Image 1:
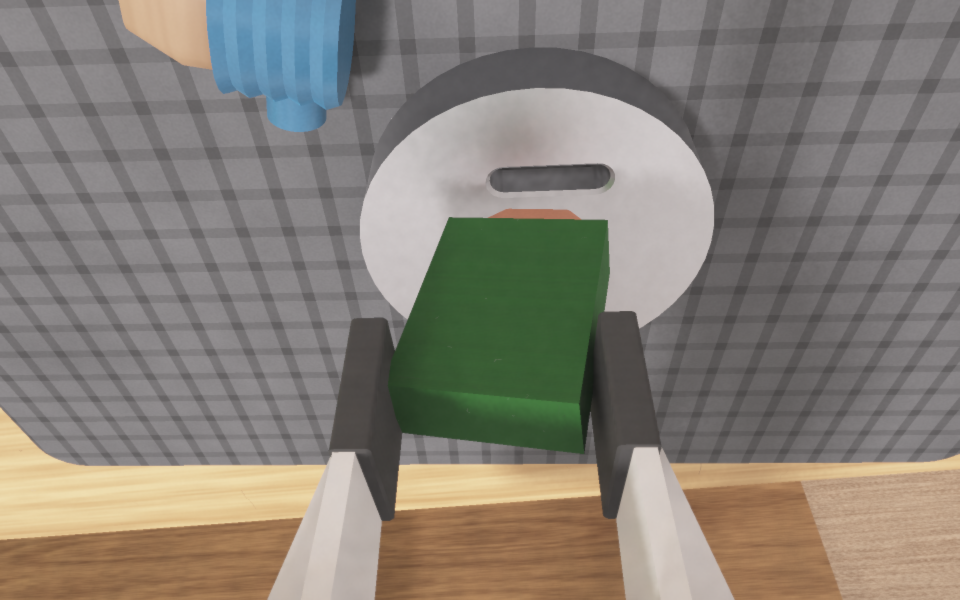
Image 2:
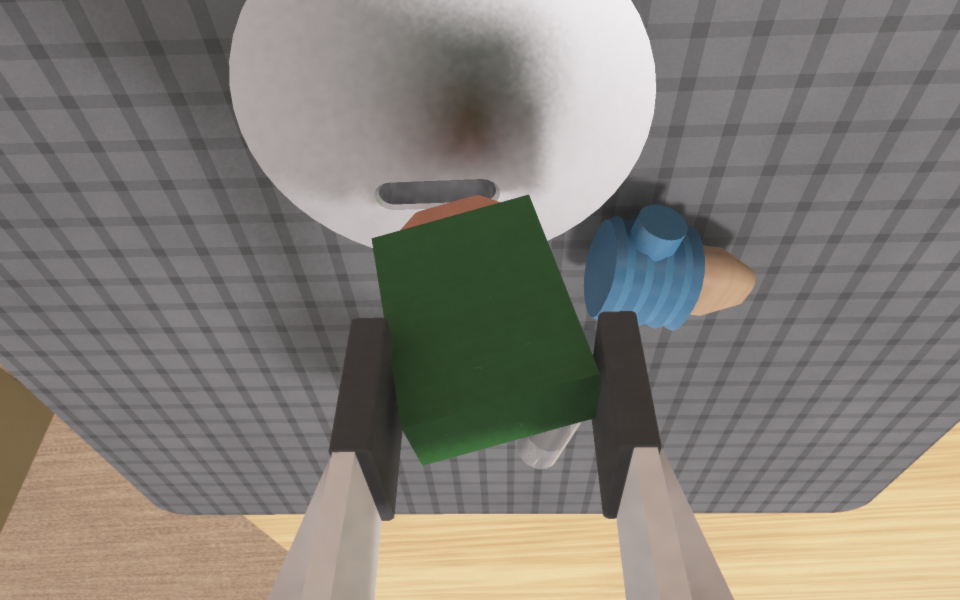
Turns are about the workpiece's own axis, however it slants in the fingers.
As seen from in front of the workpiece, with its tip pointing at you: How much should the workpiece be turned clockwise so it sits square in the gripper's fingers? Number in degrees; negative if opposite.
-7
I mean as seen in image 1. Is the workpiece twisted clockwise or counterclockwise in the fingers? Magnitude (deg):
7 deg counterclockwise
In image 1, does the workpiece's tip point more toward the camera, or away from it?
away
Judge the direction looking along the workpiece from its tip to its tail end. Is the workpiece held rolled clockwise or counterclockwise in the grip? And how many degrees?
7 deg clockwise
